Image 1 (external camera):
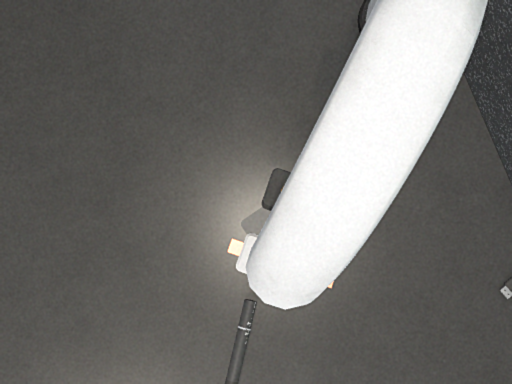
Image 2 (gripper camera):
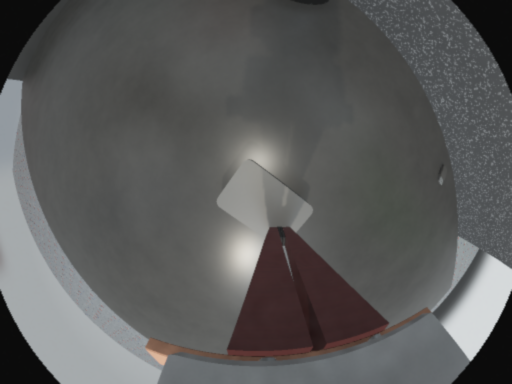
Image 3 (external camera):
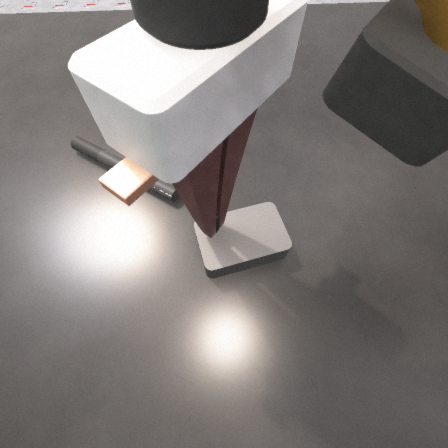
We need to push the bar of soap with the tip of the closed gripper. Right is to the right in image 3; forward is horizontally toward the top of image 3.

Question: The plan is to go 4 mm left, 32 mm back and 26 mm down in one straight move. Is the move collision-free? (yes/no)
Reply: no
